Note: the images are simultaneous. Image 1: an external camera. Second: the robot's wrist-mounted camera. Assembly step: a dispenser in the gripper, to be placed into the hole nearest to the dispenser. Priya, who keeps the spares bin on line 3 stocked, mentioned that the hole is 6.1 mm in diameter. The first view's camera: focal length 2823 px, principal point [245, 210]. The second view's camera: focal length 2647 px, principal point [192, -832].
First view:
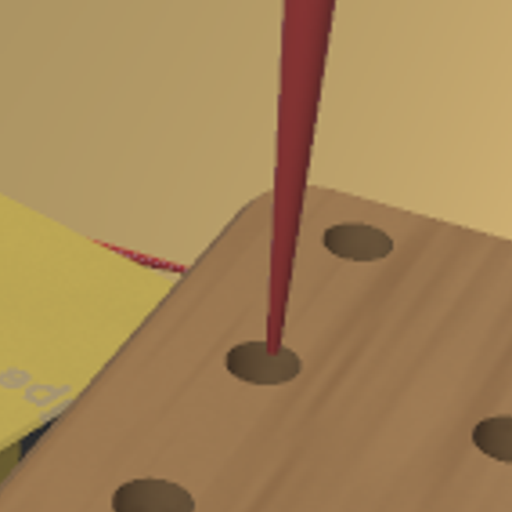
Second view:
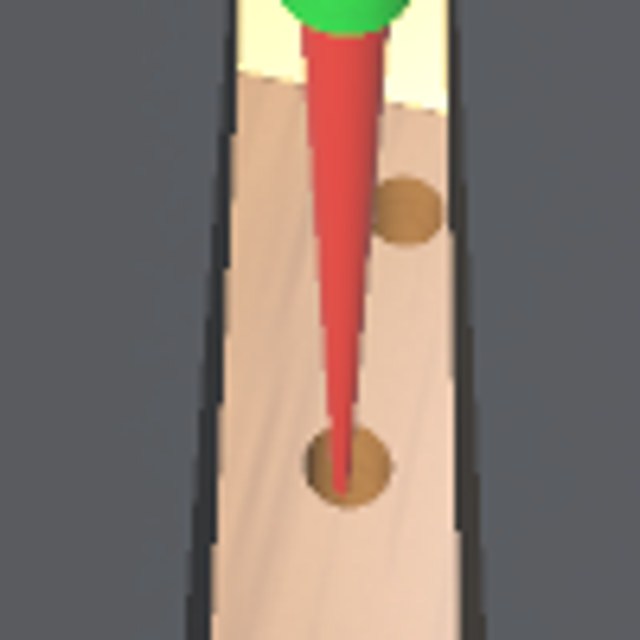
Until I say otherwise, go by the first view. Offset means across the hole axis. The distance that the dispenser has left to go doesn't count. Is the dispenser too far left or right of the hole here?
right
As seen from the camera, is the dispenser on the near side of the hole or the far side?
far
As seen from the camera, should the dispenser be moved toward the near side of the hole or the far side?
near
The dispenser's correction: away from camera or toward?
Toward the camera.
